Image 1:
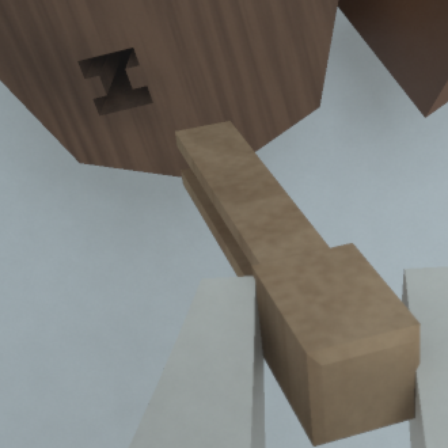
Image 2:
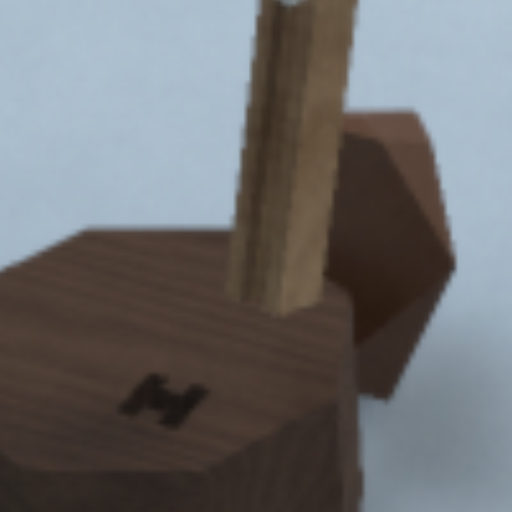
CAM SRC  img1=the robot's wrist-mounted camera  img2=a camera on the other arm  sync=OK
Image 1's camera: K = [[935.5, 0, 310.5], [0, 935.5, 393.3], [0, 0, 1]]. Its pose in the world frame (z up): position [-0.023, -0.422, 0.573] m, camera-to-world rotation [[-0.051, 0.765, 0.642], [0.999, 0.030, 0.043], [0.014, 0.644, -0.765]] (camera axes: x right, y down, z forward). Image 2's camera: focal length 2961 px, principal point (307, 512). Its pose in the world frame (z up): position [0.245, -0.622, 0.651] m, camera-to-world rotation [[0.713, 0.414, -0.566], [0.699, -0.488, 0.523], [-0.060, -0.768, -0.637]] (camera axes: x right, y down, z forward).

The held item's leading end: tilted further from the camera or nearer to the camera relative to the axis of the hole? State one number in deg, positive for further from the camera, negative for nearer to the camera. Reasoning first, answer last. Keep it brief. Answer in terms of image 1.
Leading end at (205, 152)
50 mm back along its center line: (331, 337)
If it were straight, that would be at (169, 376)
The difference has a component of 63.2 px nearer to the camera
At about 8.03 px/mm, that's 63.2 / 8.03 = 7.9 mm
Its rear end leans asin(7.9 / 50) = 9° that way, so its leading end points further from the camera
Answer: +9
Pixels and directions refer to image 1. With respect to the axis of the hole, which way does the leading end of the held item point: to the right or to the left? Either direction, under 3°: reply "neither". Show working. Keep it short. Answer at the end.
Leading end at (205, 152)
50 mm back along its center line: (331, 337)
If it were straight, that would be at (169, 376)
The difference has a component of 142.7 px to the right
At about 9.9 px/mm, that's 142.7 / 9.9 = 14.4 mm
Its rear end leans asin(14.4 / 50) = 17° that way, so its leading end points to the left
Answer: Left
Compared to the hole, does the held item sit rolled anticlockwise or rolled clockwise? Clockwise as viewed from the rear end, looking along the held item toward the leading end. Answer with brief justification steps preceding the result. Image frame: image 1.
Across its leading end, its midline runs from (178, 157) to (232, 147)
Matched to the hole, that would run from (179, 162) to (231, 142)
So it's rolled about 10° clockwise
Answer: Clockwise
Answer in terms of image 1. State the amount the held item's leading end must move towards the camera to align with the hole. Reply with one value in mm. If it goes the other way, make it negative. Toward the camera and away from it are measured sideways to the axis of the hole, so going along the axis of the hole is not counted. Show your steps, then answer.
Image 1: leading end at (205, 152), hole at (116, 82)
Image 2: leading end at (272, 300), hole at (162, 400)
Let g be the gap along the axis, d the offset away from image 1's camera, and s the offset to the right in image 1
s ≈ 14.5 mm
In image 1 it looks 3.7 mm out along the axis: 0.41 g + 0.91 d - 0.11 s = 3.7
In image 2 it looks 10.2 mm out along the axis: 0.8 g - 0.56 d + 0.23 s = 10.2
Solving: g = 9.6 mm, d = 1.5 mm
Answer: +1.5
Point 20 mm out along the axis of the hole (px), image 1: (93, 143)
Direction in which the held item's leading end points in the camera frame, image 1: [-0.34, -0.57, 0.75]
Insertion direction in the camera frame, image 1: [-0.01, -0.64, 0.77]
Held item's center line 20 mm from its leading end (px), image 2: (292, 135)
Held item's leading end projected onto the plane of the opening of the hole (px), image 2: (277, 366)
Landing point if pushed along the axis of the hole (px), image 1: (210, 123)
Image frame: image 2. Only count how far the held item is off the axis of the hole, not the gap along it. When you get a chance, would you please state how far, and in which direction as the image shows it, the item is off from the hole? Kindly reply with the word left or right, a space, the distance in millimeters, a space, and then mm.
right 13.9 mm
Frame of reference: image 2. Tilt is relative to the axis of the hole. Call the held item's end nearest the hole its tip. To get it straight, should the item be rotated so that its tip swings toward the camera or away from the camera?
Away from the camera
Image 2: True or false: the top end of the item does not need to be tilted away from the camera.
True
